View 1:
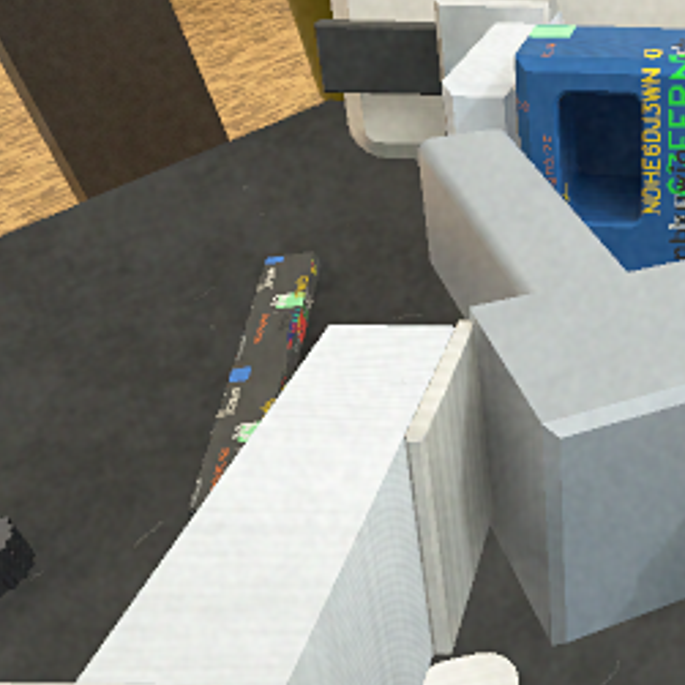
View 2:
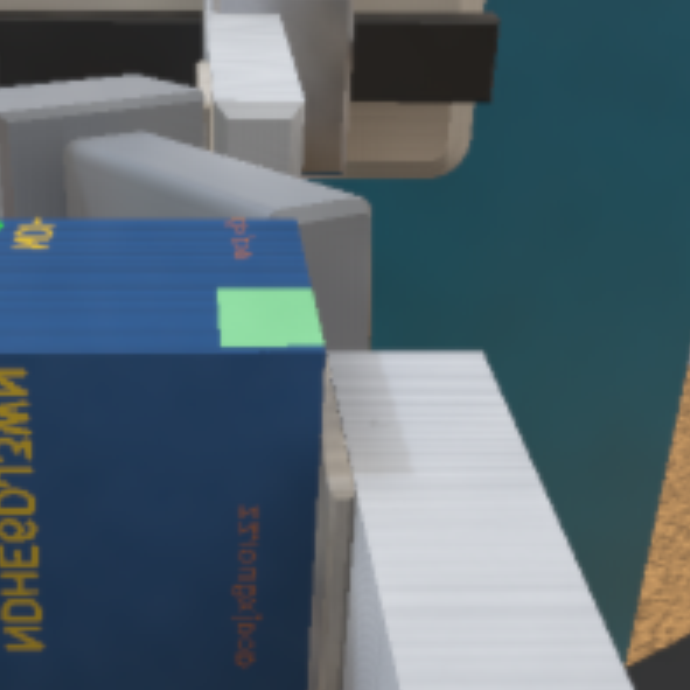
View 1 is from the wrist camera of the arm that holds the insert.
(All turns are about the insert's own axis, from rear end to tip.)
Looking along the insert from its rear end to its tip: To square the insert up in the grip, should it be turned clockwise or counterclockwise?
counterclockwise
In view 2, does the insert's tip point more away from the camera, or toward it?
toward
